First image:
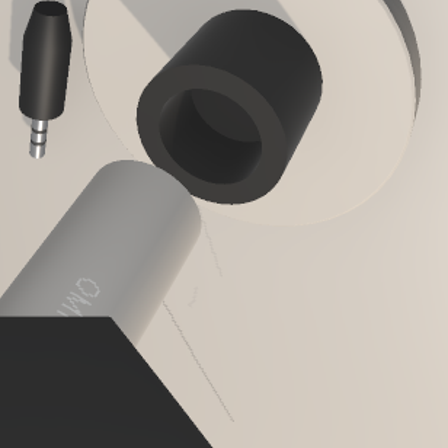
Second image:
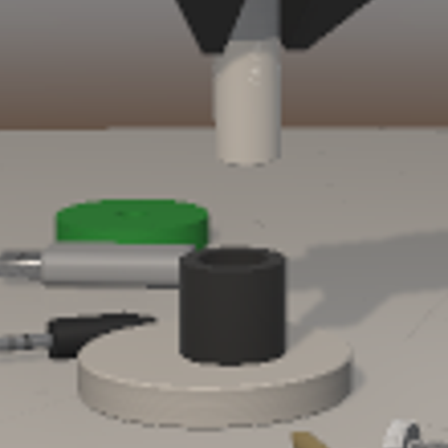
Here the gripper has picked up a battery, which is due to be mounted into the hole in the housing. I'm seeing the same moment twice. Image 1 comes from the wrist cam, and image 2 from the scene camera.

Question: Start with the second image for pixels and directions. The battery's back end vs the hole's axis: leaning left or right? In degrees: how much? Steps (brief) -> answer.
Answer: Tip at (248, 158)
30 mm back along its center line: (246, 24)
If it were straight, that would be at (247, 23)
The difference has a component of 1.5 px left
At about 4.64 px/mm, that's 1.5 / 4.64 = 0.3 mm
Its back end leans asin(0.3 / 30) = 1° that way, so its tip points right
So: 1° left
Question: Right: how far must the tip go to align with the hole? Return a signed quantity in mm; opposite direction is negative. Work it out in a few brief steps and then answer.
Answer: Tip at (248, 158), hole at (232, 258)
Gap along the axis ≈ 22.3 mm
Pushed straight in, it lands at (248, 256)
Its miss has a component of 16.0 px right
Scale that way ≈ 4.58 px/mm
Offset = 16.0 / 4.58 = 3.5 mm
So: -3.5
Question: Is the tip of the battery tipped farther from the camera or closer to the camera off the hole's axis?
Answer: farther
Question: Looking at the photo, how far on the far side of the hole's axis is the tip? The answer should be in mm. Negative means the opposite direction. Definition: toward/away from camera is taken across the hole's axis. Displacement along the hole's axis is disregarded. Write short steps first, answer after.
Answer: The second image: tip at (248, 158), hole at (232, 258)
The first image: tip at (146, 207), hole at (209, 138)
Let g be the gap along the axis, d the offset away from the second image's camera, and s the offset to the right in the second image
s ≈ 3.5 mm
In the second image it looks 22.0 mm out along the axis: 0.97 g + 0.23 d = 22.0
In the first image it looks -1.2 mm across the axis (right is positive): -1.0 d + 0.07 s = -1.2
Solving: g = 22.3 mm, d = 1.4 mm
So: 1.4
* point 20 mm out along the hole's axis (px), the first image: (150, 219)
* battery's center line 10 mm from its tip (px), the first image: (109, 263)
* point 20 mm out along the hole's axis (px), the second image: (232, 169)
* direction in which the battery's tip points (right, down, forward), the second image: [-0.02, 0.98, 0.22]
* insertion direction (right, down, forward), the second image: [-0.02, 0.98, 0.18]
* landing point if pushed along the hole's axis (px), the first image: (213, 116)
